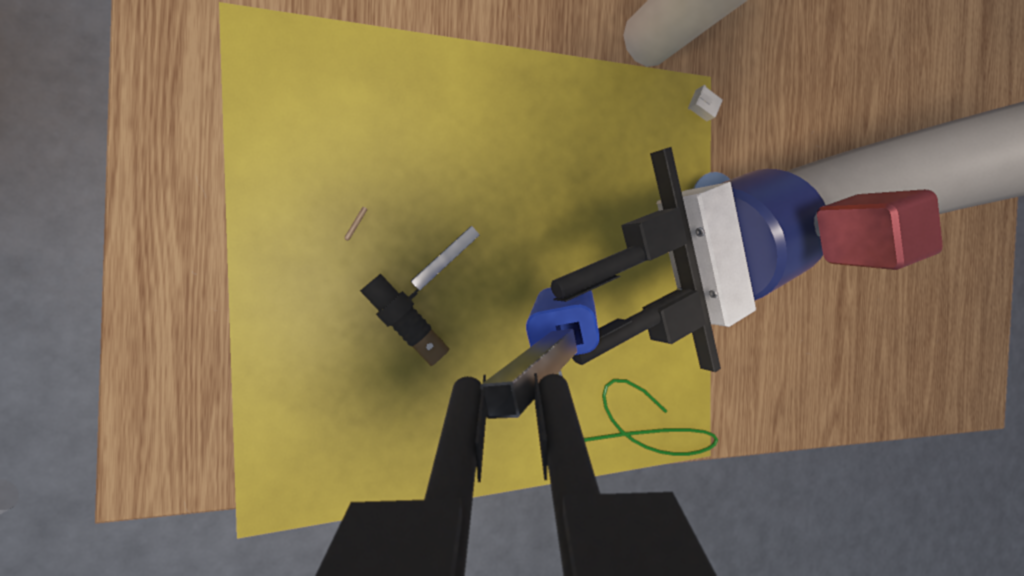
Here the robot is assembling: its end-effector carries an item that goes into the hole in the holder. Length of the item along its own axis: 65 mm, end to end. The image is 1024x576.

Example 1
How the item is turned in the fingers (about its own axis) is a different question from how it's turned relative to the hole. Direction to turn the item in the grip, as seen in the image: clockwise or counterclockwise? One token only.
clockwise
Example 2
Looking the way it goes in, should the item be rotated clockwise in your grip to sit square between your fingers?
Yes
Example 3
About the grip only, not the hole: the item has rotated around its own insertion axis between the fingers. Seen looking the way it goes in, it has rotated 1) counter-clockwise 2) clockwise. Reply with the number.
1
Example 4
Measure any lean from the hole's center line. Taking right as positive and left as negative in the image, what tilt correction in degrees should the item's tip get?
-14°
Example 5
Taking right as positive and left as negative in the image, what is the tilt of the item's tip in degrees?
14°
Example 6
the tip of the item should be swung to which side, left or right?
left
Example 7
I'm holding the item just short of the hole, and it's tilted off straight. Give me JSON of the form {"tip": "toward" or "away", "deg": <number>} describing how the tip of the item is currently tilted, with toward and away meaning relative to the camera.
{"tip": "away", "deg": 3}
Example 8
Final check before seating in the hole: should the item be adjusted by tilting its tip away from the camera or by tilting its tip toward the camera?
It should be adjusted by tilting its tip 3° toward the camera.
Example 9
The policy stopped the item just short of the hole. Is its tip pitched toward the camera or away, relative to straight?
Its tip is pitched away from the camera.
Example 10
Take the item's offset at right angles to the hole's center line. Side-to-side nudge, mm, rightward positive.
2 mm
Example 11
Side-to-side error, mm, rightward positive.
-2 mm
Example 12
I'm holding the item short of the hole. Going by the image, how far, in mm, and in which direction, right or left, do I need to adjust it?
2 mm, right
